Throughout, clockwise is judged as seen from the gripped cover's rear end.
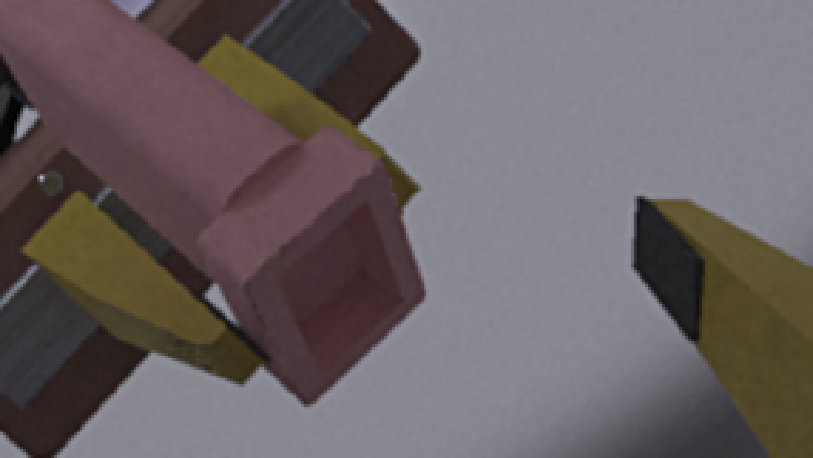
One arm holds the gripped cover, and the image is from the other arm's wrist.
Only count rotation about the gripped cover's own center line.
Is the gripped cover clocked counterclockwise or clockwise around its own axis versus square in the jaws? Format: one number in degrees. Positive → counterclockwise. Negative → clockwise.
10
